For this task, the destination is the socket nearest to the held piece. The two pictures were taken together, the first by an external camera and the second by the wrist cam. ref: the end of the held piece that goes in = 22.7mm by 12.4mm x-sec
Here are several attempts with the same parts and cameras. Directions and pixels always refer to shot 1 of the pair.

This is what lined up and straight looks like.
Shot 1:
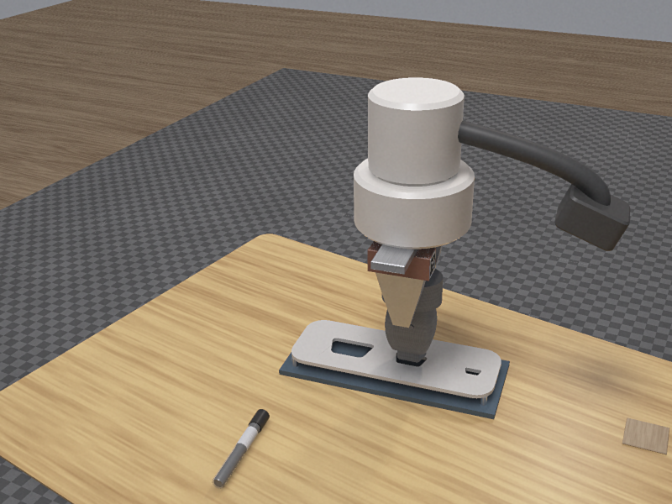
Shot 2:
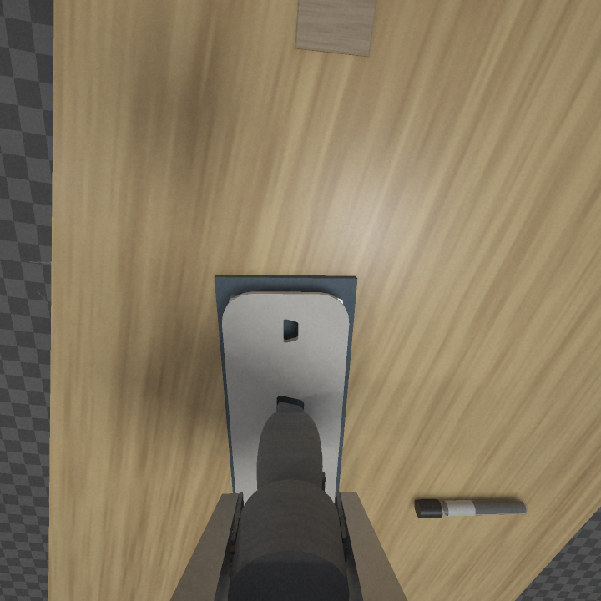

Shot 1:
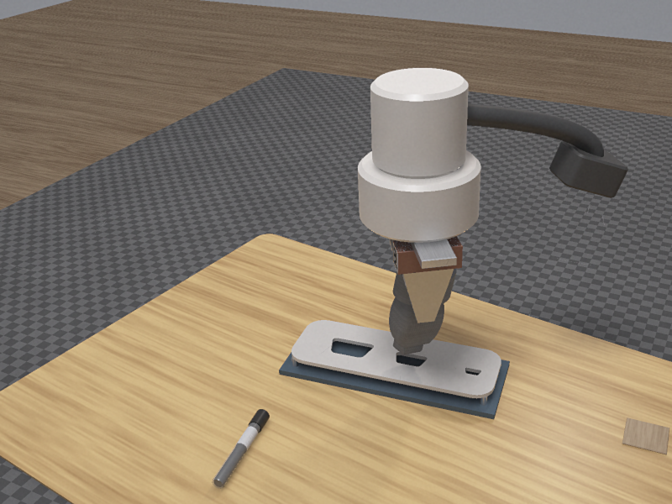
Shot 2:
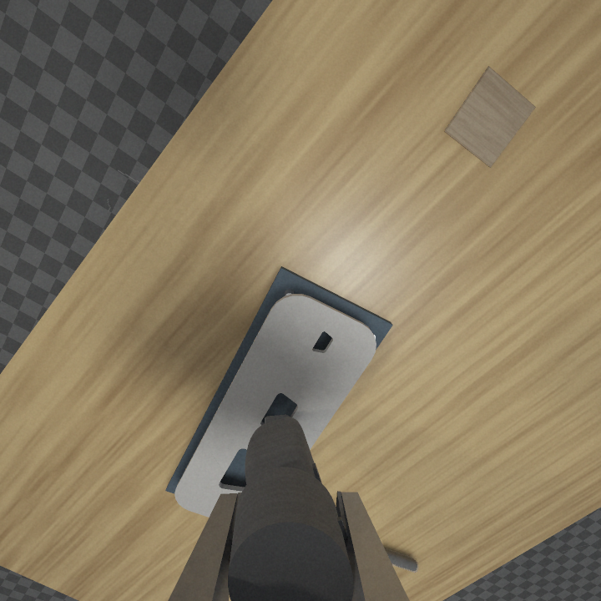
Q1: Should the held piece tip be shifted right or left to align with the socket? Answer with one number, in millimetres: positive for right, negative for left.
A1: 1.1
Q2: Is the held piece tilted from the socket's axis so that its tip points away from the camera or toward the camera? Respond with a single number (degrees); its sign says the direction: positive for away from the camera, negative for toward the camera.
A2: 2.3
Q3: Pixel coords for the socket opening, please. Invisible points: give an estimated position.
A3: x=409, y=359

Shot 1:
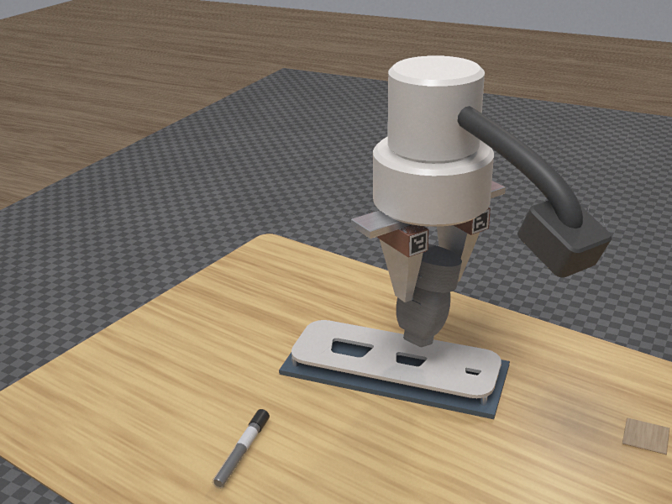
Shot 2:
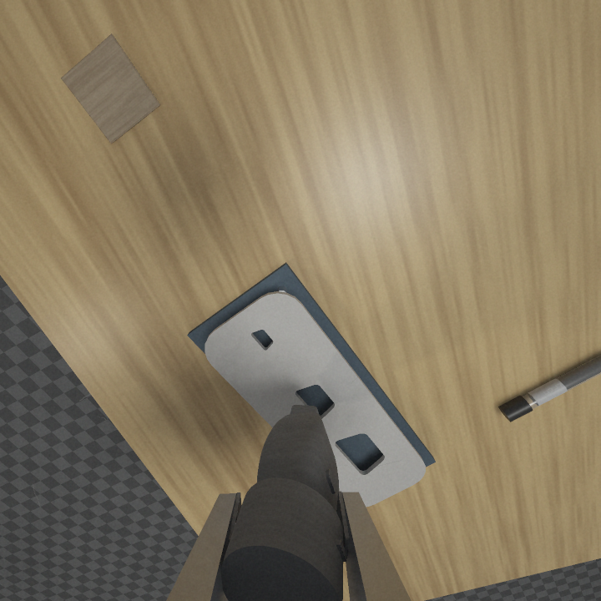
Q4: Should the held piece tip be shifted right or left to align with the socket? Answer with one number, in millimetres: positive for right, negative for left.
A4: -4.3
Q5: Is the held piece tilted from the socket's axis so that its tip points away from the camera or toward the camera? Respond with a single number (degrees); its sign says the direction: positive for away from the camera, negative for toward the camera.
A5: -5.9
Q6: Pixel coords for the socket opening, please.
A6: x=409, y=359

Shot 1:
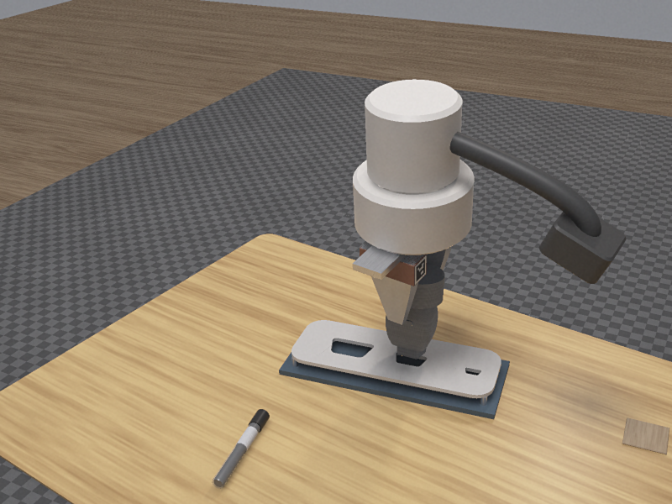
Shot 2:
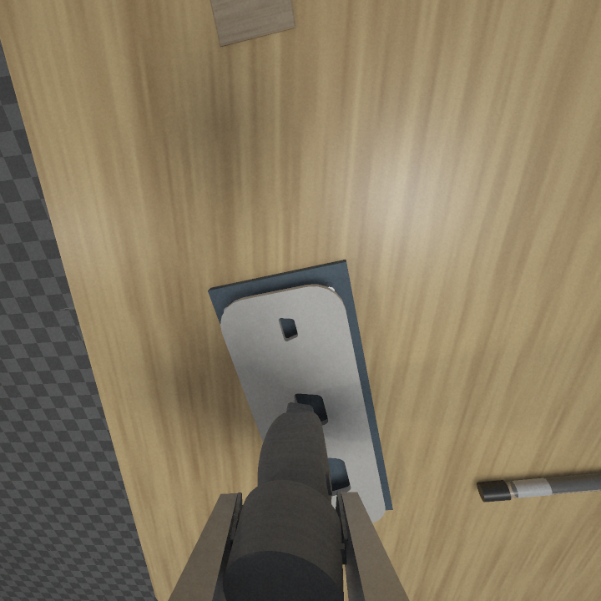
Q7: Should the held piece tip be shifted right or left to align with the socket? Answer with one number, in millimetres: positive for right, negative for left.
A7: 0.4
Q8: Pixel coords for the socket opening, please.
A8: x=409, y=359

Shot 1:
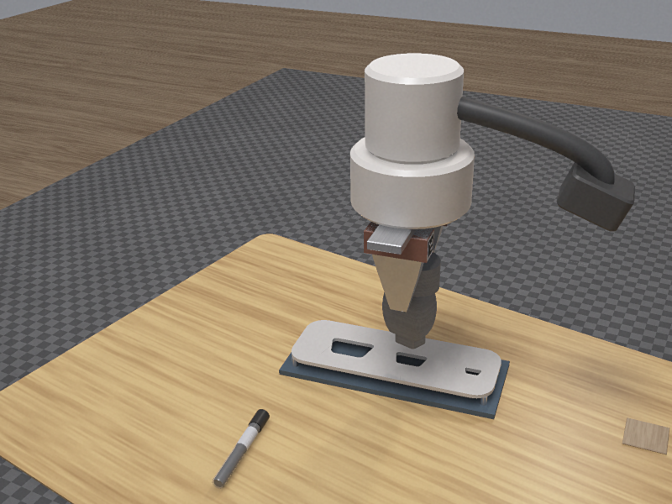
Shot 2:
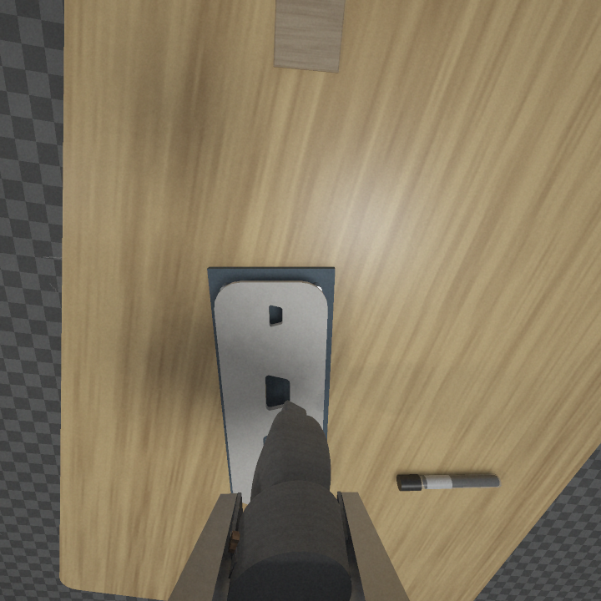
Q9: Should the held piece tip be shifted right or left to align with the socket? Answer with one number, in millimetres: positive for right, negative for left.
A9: 1.5
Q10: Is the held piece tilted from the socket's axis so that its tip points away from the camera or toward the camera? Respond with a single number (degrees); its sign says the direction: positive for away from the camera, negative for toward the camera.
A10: 0.0
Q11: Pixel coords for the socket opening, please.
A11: x=409, y=359
